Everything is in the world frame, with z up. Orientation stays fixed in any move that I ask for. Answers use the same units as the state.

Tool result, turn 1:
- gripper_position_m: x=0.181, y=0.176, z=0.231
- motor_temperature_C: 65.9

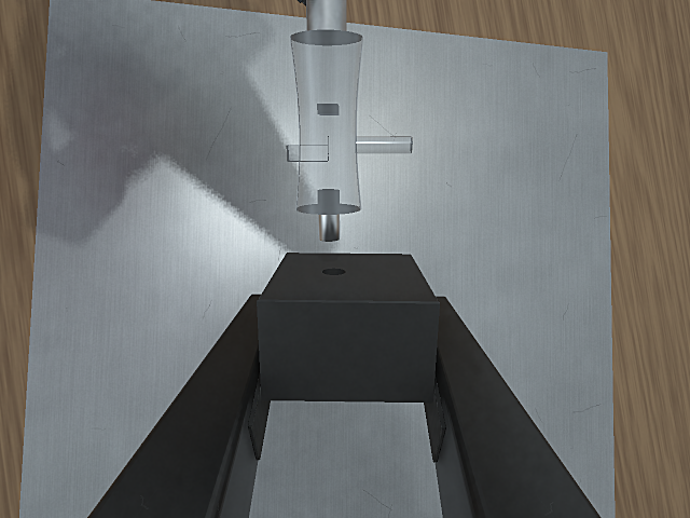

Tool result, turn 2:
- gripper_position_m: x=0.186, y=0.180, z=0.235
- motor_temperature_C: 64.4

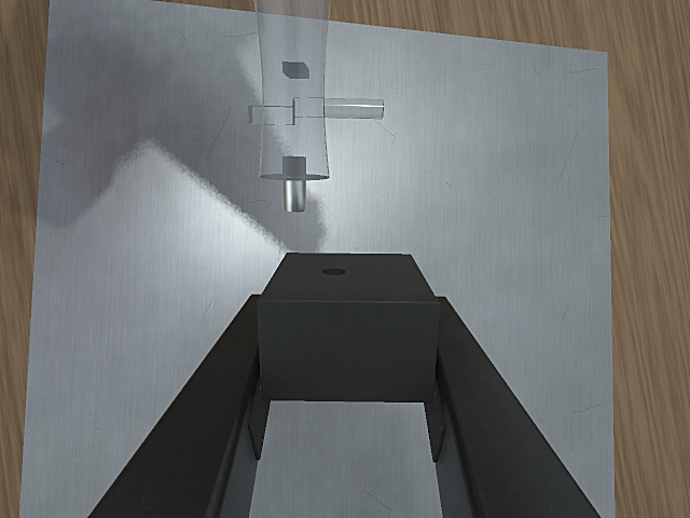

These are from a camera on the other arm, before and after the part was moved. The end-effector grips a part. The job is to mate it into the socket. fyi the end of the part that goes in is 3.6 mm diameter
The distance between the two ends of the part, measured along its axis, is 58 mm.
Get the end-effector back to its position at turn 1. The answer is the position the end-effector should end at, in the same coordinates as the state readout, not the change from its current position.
x=0.181, y=0.176, z=0.231
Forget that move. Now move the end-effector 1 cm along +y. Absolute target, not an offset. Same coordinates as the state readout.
x=0.186, y=0.190, z=0.235
